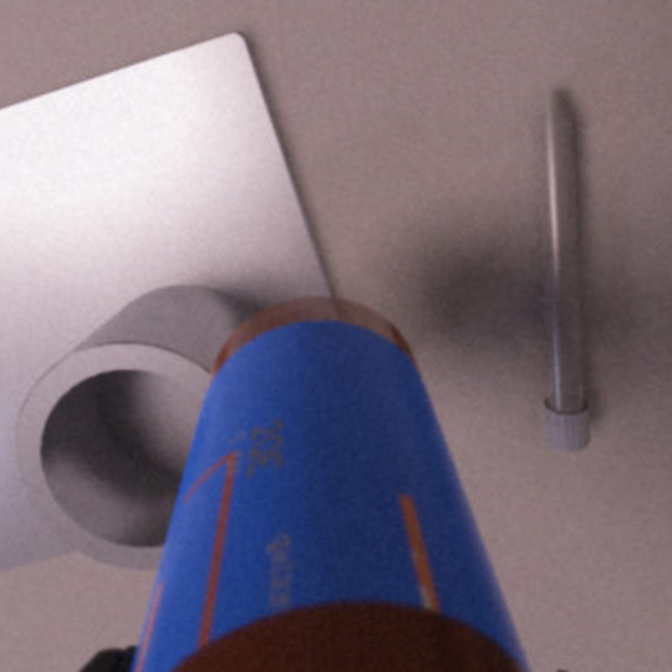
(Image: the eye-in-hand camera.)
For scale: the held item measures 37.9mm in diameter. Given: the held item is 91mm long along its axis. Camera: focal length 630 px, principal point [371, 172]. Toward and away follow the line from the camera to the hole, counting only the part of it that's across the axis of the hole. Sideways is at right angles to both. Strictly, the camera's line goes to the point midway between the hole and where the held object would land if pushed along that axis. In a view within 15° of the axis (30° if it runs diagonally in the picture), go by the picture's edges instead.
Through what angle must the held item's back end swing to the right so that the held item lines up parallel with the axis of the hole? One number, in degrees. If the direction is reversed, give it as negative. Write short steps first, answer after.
Leading end at [315, 389]
30 mm back along its center line: [321, 508]
If it were straight, that would be at [285, 498]
The difference has a component of 36.5 px to the right
At about 7.38 px/mm, that's 36.5 / 7.38 = 4.9 mm
Its back end leans asin(4.9 / 30) = 9° that way, so its leading end points to the left
Answer: -9
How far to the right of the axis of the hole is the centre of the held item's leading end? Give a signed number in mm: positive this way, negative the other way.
24.6
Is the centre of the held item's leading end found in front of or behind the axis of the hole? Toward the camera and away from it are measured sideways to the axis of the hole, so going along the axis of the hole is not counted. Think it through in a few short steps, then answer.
Leading end at [315, 389], hole at [135, 460]
Gap along the axis ≈ 9.0 mm
Pushed straight in, it lands at [321, 367]
Its miss has a component of 166.7 px toward the viewer
Scale that way ≈ 4.61 px/mm
Offset = 166.7 / 4.61 = 36.2 mm
Answer: In front
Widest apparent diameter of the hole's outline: 194 px
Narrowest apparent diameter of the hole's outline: 173 px
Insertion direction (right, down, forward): [0.05, -0.15, 0.99]
